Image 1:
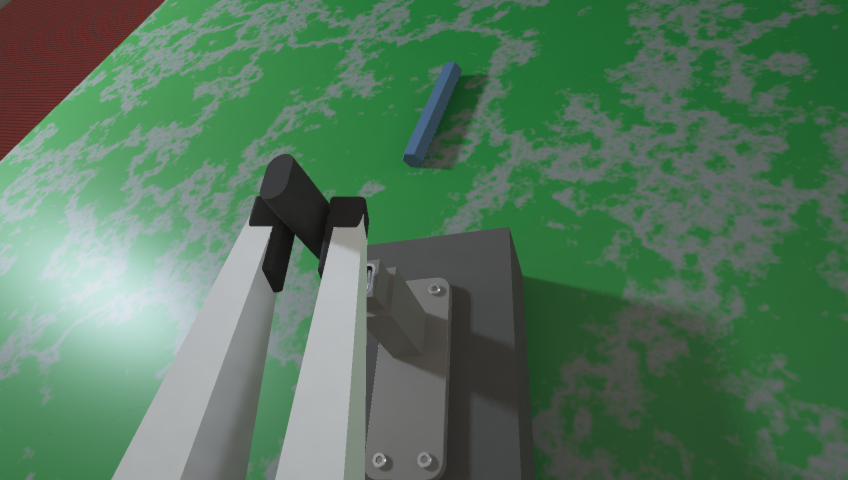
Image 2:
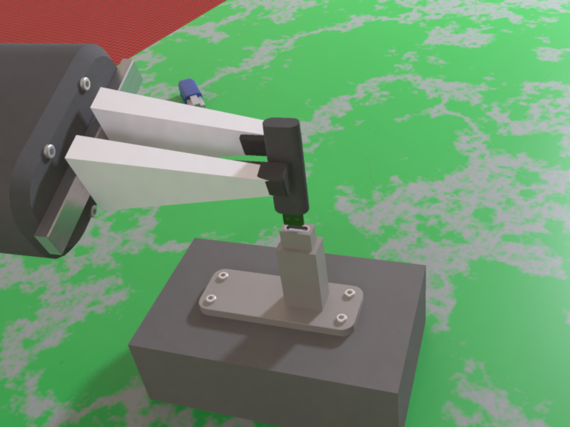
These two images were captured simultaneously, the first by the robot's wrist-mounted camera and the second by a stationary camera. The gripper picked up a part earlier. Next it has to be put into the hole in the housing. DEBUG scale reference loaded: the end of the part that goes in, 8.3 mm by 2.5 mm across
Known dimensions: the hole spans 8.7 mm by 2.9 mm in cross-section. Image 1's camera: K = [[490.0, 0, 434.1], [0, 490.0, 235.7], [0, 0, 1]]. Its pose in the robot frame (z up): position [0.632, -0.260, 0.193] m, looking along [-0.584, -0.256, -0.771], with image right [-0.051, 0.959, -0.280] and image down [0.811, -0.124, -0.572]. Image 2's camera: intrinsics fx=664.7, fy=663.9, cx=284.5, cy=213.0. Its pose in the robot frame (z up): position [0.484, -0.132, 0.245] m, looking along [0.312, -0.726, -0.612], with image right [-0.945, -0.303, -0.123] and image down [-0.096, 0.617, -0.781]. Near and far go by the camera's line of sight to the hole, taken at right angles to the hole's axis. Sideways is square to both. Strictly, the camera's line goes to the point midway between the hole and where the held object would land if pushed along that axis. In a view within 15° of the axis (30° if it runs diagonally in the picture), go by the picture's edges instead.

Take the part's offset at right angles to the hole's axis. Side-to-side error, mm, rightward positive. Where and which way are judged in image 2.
-0.9 mm
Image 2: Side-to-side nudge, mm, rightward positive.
0.9 mm
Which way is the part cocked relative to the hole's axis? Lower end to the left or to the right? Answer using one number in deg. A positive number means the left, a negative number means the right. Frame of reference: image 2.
+1
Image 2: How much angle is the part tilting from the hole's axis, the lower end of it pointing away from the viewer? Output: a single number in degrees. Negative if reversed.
-2
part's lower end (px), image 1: (363, 278)
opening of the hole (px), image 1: (366, 278)
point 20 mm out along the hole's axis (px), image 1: (337, 239)
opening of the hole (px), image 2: (297, 228)
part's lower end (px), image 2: (294, 224)
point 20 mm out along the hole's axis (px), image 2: (291, 186)
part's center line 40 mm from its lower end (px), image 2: (282, 134)
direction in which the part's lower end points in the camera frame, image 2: [0.11, 0.80, 0.59]
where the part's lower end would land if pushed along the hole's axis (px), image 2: (294, 227)
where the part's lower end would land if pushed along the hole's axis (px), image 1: (365, 281)
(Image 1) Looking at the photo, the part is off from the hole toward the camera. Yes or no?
Yes
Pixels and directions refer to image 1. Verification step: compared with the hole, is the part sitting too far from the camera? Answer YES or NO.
NO
